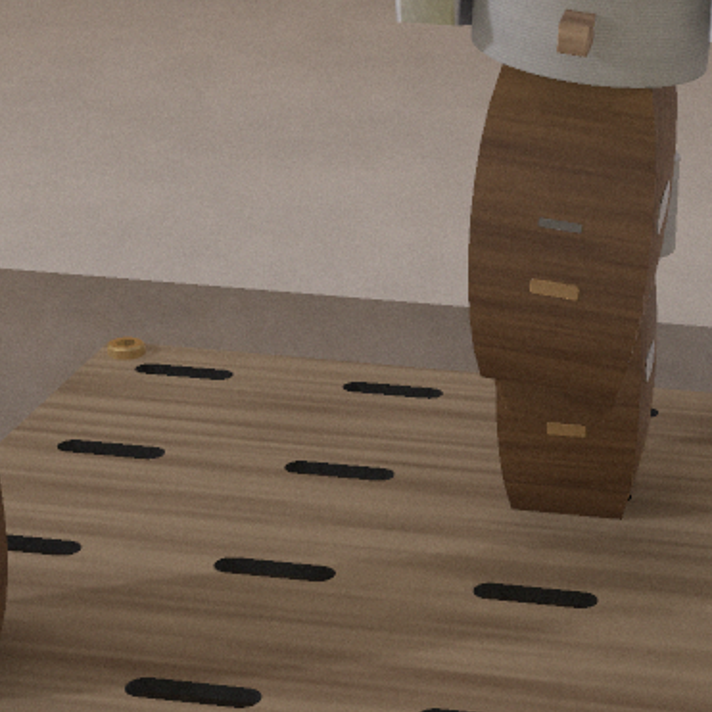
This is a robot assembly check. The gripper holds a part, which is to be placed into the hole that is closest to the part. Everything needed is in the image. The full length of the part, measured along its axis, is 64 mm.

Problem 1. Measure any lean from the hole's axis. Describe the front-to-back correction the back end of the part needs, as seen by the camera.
Leaning away from the camera
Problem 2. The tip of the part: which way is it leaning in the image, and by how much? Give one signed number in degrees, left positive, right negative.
4°
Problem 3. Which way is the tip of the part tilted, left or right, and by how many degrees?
Left, 4 degrees
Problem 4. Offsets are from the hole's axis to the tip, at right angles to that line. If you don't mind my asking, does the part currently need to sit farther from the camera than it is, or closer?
farther
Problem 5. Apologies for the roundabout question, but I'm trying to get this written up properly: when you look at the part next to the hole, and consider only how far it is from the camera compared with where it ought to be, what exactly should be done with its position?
Move it farther from the camera
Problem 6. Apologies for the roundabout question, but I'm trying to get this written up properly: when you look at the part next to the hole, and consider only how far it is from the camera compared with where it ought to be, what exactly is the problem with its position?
It's too close to the camera
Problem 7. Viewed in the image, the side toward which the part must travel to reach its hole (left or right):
Left
